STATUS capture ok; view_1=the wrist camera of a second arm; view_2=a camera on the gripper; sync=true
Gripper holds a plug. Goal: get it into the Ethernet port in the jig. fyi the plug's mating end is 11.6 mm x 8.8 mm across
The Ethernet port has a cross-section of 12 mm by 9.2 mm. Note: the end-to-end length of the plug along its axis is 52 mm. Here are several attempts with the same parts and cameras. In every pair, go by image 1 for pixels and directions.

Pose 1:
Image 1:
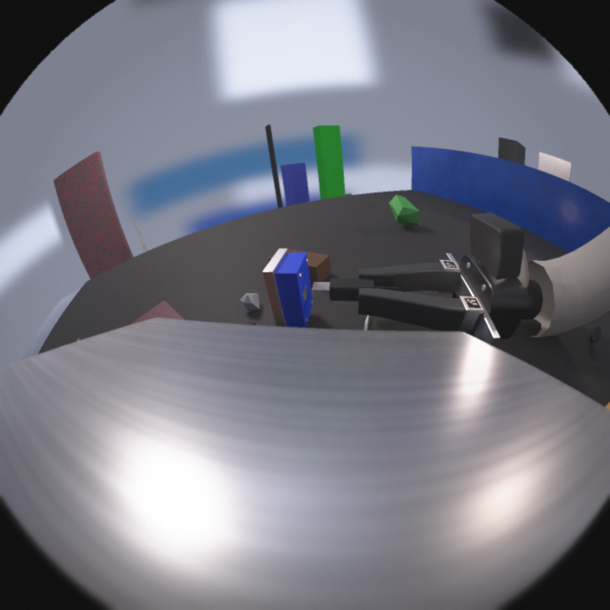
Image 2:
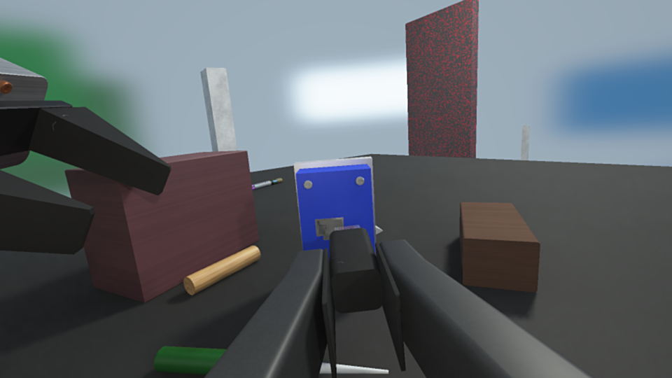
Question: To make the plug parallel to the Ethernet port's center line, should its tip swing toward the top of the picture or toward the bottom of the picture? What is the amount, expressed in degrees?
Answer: 0 deg
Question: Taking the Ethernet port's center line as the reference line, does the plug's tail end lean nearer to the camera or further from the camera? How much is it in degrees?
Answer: 1 deg further
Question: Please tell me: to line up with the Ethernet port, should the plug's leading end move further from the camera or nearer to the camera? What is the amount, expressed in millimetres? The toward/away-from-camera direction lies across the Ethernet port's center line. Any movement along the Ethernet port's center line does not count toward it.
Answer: 7.8 mm nearer
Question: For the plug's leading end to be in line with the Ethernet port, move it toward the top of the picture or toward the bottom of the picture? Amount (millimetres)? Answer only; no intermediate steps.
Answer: 3.4 mm down

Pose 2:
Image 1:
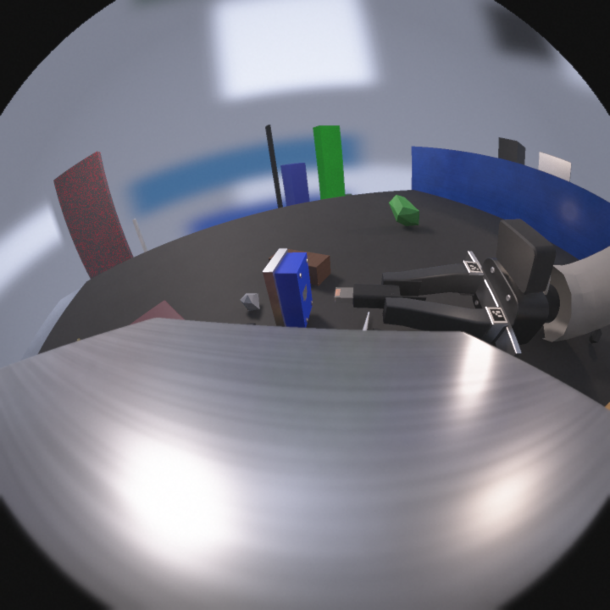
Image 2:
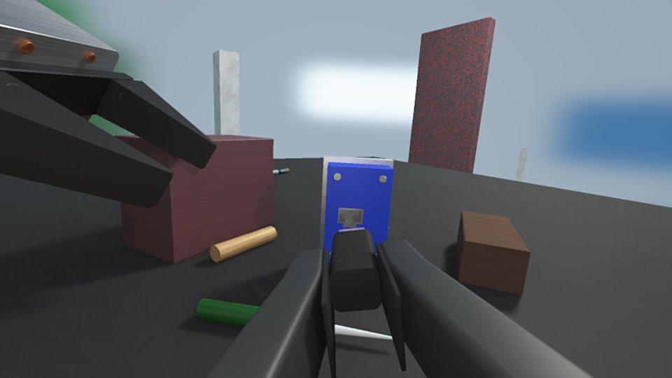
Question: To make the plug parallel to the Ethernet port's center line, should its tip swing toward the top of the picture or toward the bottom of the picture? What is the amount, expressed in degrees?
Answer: 0 deg
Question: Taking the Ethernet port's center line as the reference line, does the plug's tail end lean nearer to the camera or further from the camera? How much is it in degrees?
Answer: 3 deg nearer
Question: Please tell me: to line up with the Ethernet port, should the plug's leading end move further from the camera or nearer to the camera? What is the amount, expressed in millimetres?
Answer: 0.8 mm nearer
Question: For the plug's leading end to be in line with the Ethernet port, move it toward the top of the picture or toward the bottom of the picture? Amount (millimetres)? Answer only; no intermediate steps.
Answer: 1.3 mm up

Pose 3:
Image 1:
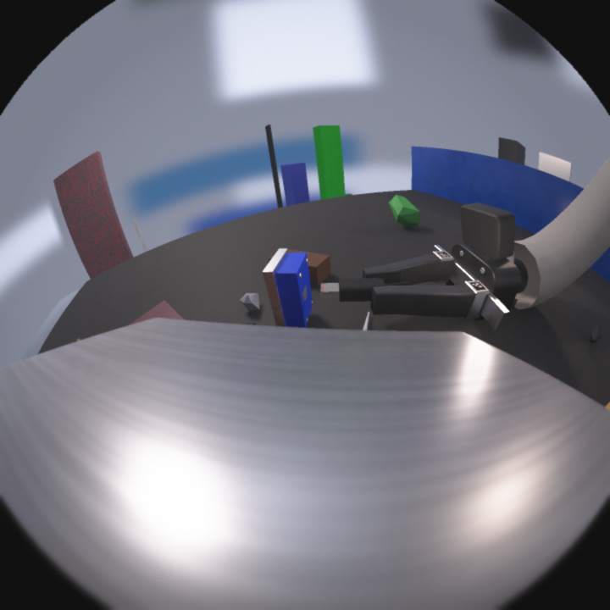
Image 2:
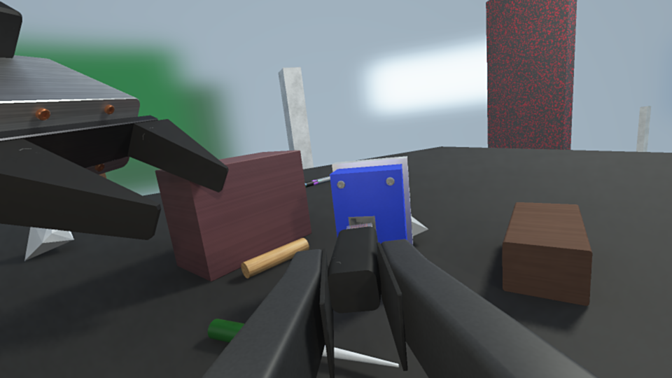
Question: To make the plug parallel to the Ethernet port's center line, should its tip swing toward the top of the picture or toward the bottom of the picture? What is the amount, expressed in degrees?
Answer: 3 deg up
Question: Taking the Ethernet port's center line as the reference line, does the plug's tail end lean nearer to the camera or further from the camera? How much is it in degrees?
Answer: 6 deg further
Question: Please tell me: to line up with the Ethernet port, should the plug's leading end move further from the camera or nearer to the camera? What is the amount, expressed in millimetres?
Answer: 0.2 mm nearer
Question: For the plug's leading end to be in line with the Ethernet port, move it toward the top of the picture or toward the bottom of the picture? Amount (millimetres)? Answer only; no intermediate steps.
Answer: 2.0 mm down
